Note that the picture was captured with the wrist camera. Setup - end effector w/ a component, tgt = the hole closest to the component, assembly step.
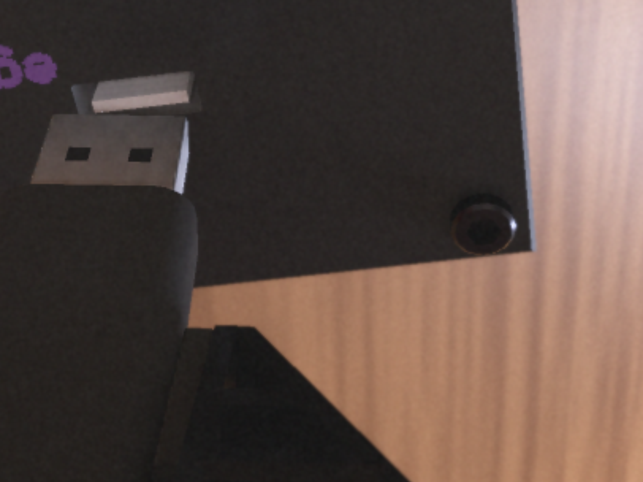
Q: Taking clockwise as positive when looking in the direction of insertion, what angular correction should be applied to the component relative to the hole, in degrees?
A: -9.6°
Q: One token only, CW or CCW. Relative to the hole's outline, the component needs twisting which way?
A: CCW
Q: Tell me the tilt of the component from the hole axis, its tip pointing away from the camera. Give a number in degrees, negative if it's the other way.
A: -3.9
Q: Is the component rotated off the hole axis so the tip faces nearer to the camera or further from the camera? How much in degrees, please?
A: Nearer, 3.9 degrees
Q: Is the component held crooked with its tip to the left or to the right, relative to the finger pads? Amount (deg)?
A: Left, 1.0 degrees
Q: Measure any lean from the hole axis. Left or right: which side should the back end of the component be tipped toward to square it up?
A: Left
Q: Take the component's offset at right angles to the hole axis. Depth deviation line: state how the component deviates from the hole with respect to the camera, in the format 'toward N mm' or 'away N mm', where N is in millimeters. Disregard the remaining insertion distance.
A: toward 2.5 mm
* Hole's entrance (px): [137, 98]
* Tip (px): [121, 133]
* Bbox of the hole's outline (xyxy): [70, 70, 203, 125]
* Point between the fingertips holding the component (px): [73, 349]
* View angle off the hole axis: 33.9 degrees
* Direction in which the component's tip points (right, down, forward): [-0.01, -0.52, 0.85]
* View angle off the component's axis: 39.7 degrees
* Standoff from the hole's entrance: 9.7 mm
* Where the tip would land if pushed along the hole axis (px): [138, 76]
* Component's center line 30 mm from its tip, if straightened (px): [45, 387]
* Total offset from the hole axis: 2.5 mm
